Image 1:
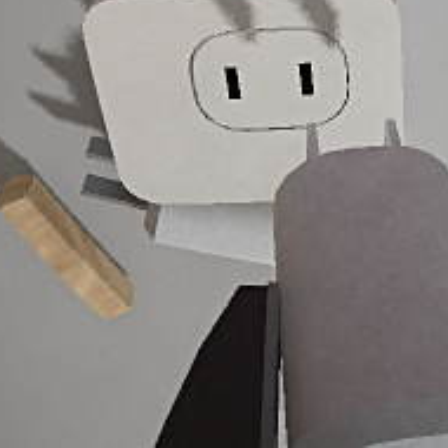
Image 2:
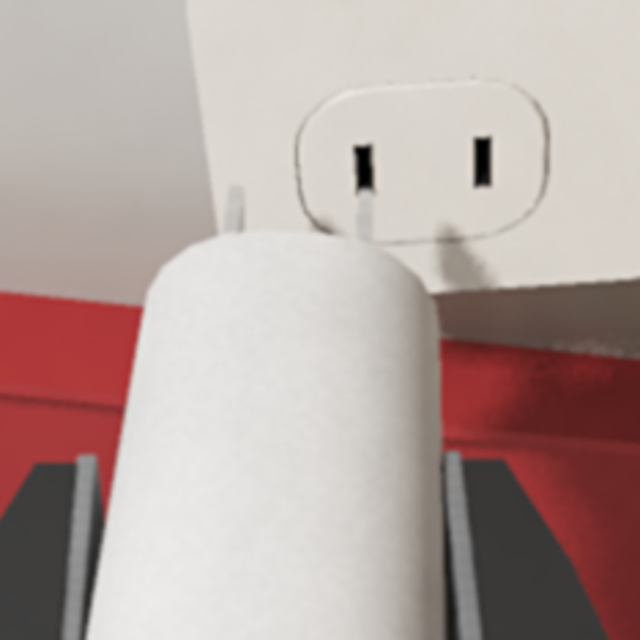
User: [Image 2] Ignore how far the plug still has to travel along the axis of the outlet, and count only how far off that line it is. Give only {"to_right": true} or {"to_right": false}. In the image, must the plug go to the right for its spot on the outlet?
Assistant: {"to_right": true}
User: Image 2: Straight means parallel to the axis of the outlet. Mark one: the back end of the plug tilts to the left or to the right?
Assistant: left
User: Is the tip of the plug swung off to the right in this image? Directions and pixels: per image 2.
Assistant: Yes.
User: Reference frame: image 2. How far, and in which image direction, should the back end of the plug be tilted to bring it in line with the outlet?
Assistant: 4° to the right
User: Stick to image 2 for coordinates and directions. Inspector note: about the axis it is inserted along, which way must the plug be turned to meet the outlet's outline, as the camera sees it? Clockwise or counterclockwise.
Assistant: counterclockwise
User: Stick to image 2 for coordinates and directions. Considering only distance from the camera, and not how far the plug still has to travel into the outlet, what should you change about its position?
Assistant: Move it farther from the camera
